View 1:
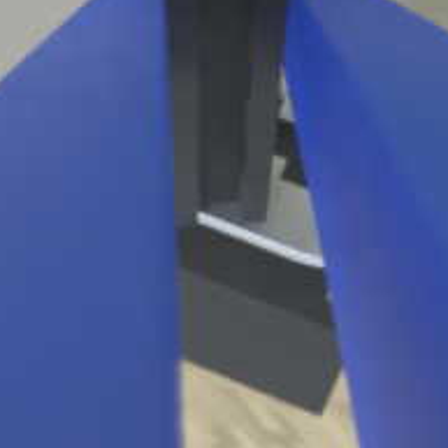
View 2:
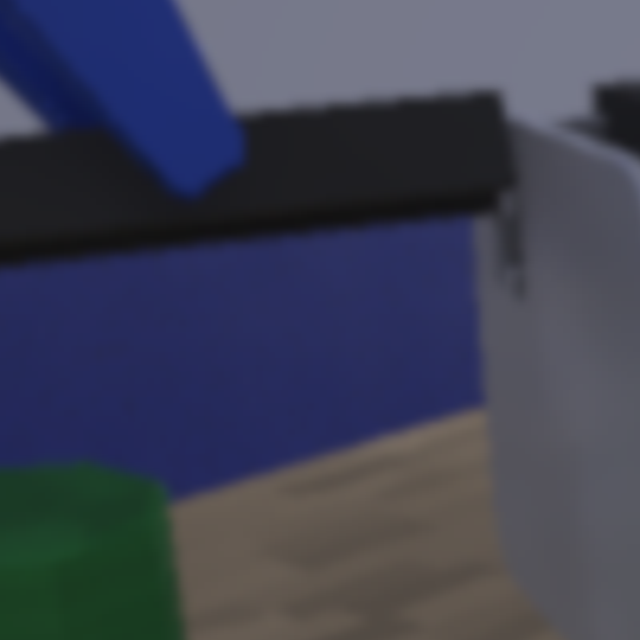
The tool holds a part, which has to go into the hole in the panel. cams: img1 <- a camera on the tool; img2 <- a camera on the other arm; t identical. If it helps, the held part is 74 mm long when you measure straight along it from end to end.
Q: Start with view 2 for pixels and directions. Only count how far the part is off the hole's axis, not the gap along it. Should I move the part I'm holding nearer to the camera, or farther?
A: I should move it farther.
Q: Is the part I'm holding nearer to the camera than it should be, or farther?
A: It's nearer than it should be.
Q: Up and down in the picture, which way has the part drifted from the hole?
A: Up
